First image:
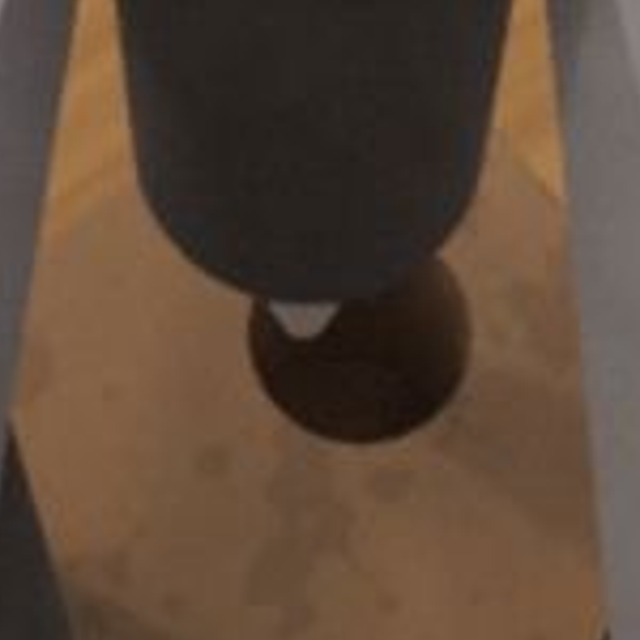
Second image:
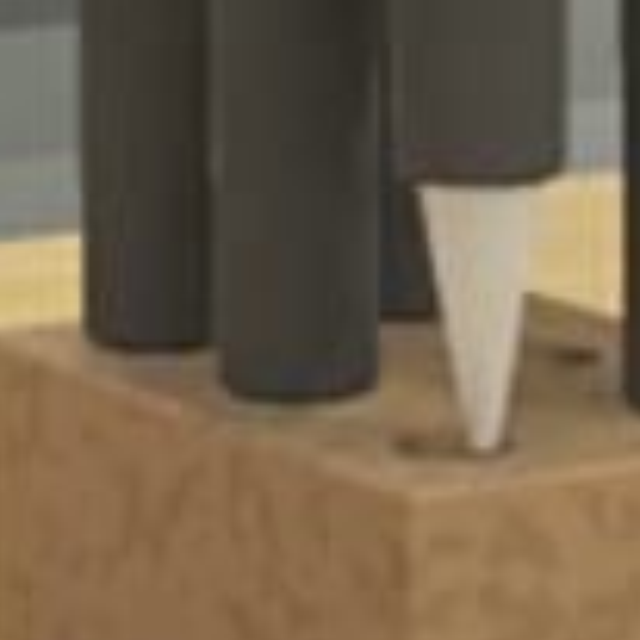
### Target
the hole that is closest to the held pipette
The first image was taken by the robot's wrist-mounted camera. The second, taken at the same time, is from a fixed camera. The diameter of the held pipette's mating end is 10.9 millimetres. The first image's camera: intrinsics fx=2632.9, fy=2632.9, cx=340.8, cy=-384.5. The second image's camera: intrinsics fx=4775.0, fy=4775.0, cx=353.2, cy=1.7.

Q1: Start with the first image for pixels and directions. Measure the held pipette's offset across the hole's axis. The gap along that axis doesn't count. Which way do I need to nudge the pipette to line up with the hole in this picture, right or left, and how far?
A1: Right, 2.9 mm
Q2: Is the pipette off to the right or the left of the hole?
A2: It's off to the left.
